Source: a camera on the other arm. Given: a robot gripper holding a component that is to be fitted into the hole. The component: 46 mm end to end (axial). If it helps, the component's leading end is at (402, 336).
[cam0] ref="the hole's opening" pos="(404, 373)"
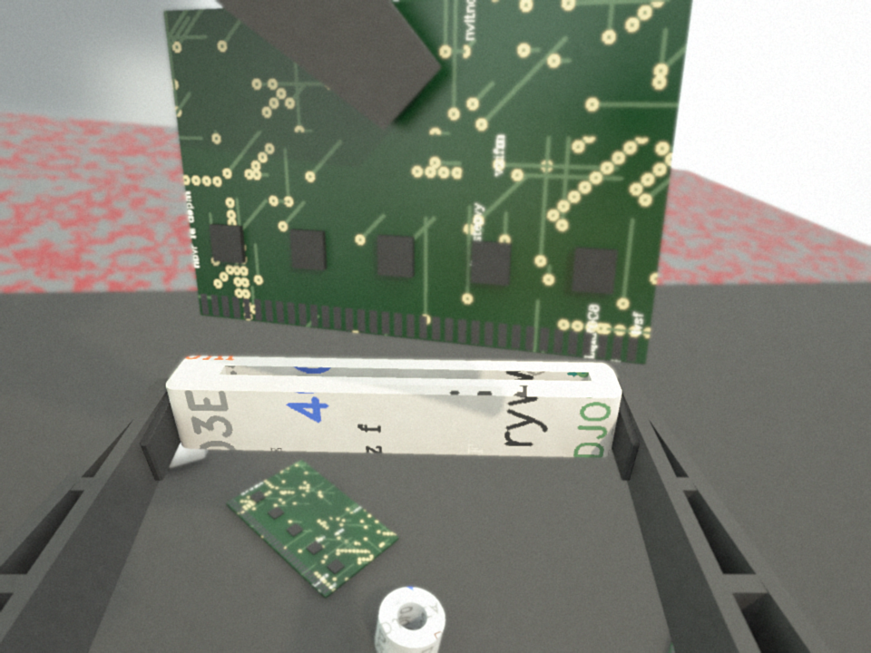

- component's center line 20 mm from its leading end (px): (401, 205)
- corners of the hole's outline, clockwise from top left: (224, 365), (589, 371), (592, 381), (218, 374)
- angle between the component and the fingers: 47°
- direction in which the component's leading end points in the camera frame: [-0.01, 0.95, 0.32]
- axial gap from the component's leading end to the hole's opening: 19.4 mm
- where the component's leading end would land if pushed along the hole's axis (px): (405, 435)
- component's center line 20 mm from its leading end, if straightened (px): (398, 211)
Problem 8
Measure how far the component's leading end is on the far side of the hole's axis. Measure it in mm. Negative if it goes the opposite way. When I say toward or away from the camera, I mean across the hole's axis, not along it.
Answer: -18.9
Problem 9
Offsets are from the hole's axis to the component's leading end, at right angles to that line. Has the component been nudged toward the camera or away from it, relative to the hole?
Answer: Toward it
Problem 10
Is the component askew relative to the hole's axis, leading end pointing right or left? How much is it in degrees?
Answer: left, 1°
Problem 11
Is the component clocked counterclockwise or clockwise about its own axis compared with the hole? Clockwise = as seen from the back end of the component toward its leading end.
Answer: clockwise
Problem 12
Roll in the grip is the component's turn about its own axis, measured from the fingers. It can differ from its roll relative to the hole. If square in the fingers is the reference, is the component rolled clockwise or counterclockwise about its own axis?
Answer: clockwise
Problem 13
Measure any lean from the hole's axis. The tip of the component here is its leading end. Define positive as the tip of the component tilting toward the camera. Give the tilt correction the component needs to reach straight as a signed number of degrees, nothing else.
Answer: -10
